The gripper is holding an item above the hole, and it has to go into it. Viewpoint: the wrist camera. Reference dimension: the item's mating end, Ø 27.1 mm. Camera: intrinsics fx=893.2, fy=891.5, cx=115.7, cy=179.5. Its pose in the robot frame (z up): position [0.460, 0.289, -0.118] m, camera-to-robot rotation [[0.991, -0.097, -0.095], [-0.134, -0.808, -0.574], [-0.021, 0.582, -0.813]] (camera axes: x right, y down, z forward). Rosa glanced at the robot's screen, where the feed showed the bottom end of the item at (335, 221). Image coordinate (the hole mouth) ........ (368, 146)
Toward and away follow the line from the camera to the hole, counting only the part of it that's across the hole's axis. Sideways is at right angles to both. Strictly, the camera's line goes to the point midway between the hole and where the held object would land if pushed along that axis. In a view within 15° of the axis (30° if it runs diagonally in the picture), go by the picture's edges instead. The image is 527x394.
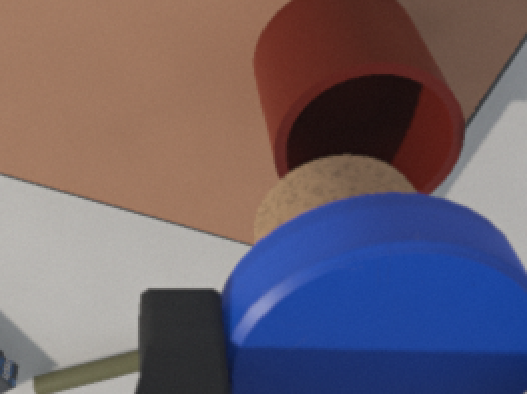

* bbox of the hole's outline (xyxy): [285, 73, 452, 211]
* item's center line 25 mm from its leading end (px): (379, 350)
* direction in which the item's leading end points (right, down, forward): [-0.01, -0.58, 0.81]
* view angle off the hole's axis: 36°
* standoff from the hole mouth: 23.8 mm
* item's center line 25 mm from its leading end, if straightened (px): (372, 350)
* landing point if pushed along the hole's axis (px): (309, 131)
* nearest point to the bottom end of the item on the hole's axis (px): (402, 237)
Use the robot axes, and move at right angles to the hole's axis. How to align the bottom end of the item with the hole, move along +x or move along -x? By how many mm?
+x, 9.6 mm
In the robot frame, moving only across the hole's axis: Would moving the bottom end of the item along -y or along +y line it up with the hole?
-y
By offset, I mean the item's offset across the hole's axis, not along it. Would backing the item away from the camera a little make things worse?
No
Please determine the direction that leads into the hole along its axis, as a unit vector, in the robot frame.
[0.00, 0.00, -1.00]
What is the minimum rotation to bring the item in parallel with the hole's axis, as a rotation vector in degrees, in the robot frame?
[0, -2, 0]
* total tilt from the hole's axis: 2°
